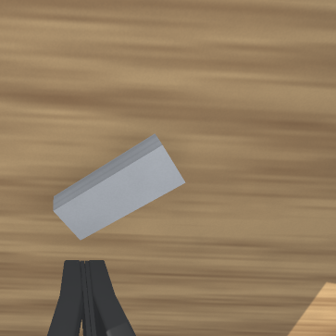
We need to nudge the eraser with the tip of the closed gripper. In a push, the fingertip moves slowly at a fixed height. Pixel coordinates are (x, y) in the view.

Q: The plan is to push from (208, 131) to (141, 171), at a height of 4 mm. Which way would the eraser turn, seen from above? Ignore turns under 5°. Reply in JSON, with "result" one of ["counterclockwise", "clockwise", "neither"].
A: {"result": "neither"}
